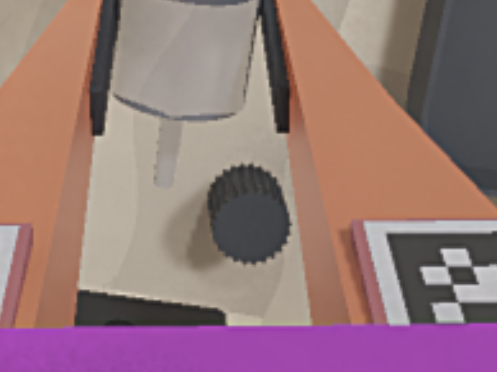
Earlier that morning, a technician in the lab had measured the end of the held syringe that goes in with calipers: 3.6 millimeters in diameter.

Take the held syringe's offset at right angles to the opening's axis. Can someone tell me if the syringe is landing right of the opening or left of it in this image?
It's landing right of it.

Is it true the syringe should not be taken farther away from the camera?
Yes

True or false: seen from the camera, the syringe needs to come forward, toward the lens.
True

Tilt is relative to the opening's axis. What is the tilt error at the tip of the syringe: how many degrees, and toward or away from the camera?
4° away from the camera
